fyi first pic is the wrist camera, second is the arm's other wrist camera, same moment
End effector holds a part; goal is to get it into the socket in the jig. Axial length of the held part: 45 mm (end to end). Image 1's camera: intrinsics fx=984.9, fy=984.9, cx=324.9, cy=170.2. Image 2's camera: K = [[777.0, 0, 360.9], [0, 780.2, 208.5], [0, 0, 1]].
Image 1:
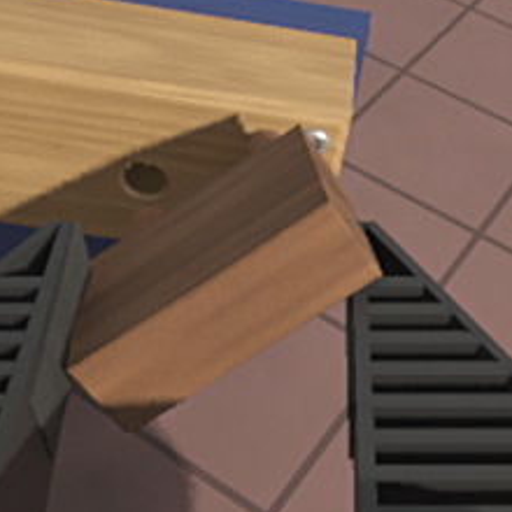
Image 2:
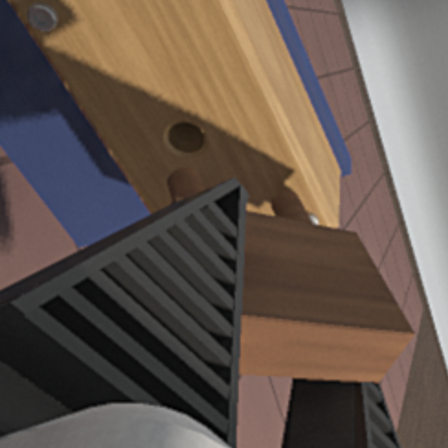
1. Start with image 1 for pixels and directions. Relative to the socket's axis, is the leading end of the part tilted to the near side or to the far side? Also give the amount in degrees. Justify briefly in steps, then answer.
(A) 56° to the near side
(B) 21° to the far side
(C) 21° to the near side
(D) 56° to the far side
Leading end at [208, 184]
30 mm back along its center line: [219, 268]
If it were straight, that would be at [179, 321]
The difference has a component of 47.9 px to the near side
At about 4.49 px/mm, that's 47.9 / 4.49 = 10.7 mm
Its back end leans asin(10.7 / 30) = 21° that way, so its leading end points to the far side
Final answer: B

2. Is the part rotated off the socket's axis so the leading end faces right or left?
Left

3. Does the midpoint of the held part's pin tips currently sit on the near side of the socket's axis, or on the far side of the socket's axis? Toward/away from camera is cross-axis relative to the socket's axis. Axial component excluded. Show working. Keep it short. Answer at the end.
Image 1: leading end at [208, 184], socket at [211, 191]
Image 2: leading end at [235, 190], socket at [211, 183]
Let g be the gap along the axis, d the offset away from image 1's camera, and s the offset to the right in image 1
s ≈ -0.7 mm
In image 1 it looks -1.1 mm out along the axis: 0.69 g + 0.72 d = -1.1
In image 2 it looks 5.2 mm across the axis (right is positive): -0.85 d + 0.53 s = 5.2
Solving: g = 5.2 mm, d = -6.6 mm
Final answer: Near side

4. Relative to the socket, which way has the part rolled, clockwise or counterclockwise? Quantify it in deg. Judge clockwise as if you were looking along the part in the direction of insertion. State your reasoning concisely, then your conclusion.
Across its leading end, its midline runs from [136, 232] to [282, 136]
Matched to the socket, that would run from [118, 178] to [296, 189]
So it's rolled about 40° counterclockwise
Final answer: 40° counterclockwise

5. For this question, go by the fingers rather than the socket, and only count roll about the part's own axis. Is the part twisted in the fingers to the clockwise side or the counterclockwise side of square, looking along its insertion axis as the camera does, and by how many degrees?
the counterclockwise side, 32 degrees

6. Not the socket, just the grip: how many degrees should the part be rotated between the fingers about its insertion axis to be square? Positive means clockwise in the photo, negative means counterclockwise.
32°
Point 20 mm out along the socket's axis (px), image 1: [194, 274]
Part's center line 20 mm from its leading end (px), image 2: [263, 253]
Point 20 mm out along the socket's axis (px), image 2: [196, 246]
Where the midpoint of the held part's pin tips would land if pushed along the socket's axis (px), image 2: [238, 174]
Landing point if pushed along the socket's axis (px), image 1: [213, 164]
